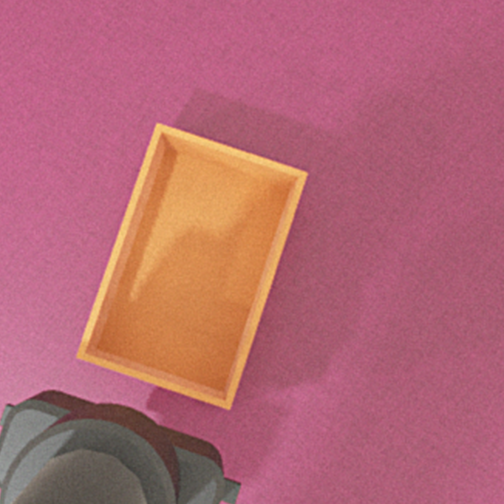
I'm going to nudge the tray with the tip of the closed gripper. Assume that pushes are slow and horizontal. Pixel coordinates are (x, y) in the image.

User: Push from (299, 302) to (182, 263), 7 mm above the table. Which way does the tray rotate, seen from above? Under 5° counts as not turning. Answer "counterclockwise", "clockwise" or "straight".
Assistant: straight
